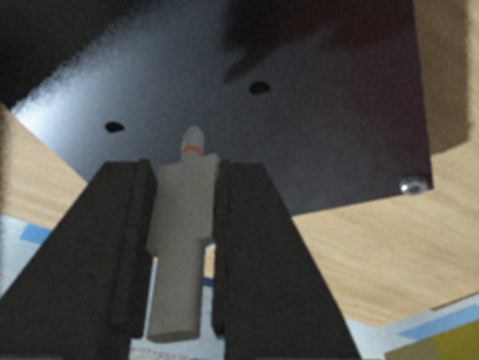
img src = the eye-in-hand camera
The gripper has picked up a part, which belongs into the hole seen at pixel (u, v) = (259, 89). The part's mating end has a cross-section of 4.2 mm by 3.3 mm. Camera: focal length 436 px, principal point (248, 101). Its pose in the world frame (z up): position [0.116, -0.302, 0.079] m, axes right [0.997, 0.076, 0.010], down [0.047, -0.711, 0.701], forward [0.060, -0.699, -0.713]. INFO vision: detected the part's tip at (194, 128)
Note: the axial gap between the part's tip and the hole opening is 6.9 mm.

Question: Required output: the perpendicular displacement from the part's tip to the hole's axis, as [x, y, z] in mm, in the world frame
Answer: [13.6, 6.1, 0.0]
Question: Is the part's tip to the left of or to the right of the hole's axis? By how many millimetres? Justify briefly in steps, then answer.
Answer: Tip at (194, 128), hole at (259, 89)
Gap along the axis ≈ 6.9 mm
Pushed straight in, it lands at (197, 105)
Its miss has a component of 61.8 px to the left
Scale that way ≈ 4.53 px/mm
Offset = 61.8 / 4.53 = 13.6 mm
So: left, 13.6 mm
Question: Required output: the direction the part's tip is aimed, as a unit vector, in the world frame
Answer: [0.00, 0.00, -1.00]
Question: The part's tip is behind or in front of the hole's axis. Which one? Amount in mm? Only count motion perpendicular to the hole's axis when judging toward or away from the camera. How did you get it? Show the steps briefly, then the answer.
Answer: Tip at (194, 128), hole at (259, 89)
Gap along the axis ≈ 6.9 mm
Pushed straight in, it lands at (197, 105)
Its miss has a component of 19.1 px away from the viewer
Scale that way ≈ 3.25 px/mm
Offset = 19.1 / 3.25 = 5.9 mm
So: behind, 5.9 mm
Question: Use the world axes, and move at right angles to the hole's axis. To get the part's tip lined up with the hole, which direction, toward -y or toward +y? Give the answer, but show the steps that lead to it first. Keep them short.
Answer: Move to the right ≈ 13.7 mm, along [1.00, 0.02, 0.00]
Move away from the viewer ≈ -5.9 mm, along [0.02, -1.00, 0.00]
y: 13.7 × 0.02 + -5.9 × -1.0 = 6.2 mm
So: +y
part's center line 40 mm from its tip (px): (173, 330)
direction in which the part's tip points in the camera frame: [-0.01, -0.70, 0.71]
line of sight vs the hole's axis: 43 degrees
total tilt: 0 degrees
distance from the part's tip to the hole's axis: 14.9 mm
